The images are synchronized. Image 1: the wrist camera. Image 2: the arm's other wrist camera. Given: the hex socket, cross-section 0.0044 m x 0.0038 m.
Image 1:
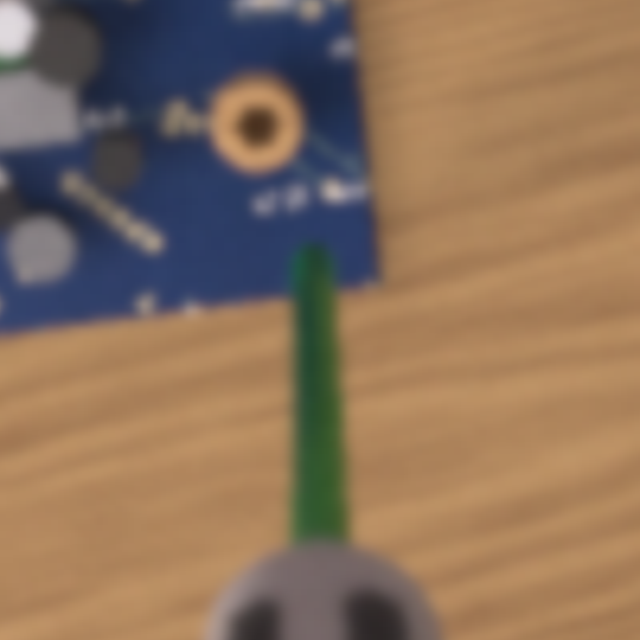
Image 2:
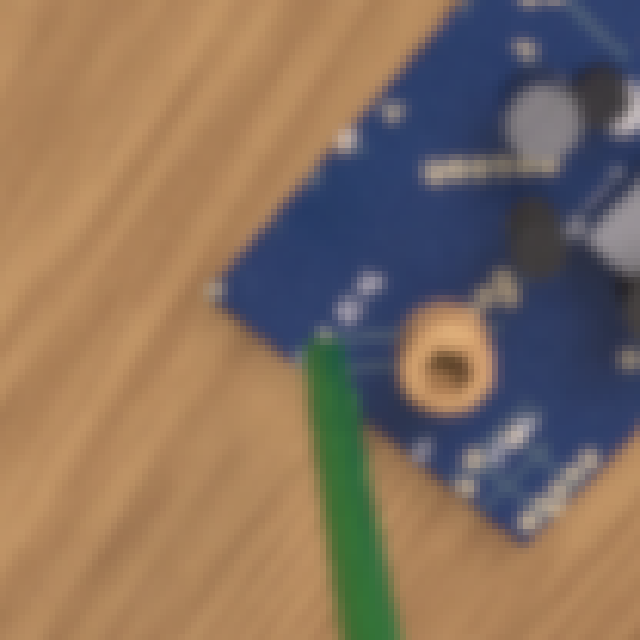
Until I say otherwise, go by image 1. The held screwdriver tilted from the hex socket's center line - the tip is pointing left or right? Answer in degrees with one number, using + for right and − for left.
3.7

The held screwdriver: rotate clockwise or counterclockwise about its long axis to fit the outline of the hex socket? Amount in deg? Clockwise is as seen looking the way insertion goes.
Can't tell exactly from this view: somewhere between 15.0° clockwise and 18.0° counterclockwise. A closer look or another angle would help.

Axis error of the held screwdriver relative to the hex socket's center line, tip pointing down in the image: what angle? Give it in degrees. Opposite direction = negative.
-0.4

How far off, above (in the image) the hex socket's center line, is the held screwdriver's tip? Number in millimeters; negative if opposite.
-9.9

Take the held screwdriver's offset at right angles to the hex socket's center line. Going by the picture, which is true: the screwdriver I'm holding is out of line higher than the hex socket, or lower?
lower
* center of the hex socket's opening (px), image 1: (258, 127)
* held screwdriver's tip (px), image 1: (313, 262)
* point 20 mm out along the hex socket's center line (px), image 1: (272, 180)
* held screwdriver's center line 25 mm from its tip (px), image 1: (315, 351)
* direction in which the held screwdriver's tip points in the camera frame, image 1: [0.06, -0.31, 0.95]
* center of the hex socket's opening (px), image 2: (447, 372)
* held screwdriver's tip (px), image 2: (323, 355)
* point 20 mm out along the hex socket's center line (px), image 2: (462, 482)
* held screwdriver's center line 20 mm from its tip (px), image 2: (340, 456)
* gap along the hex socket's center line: 7.3 mm
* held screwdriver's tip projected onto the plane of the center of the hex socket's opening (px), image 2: (322, 318)
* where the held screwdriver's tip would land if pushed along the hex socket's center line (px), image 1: (307, 240)
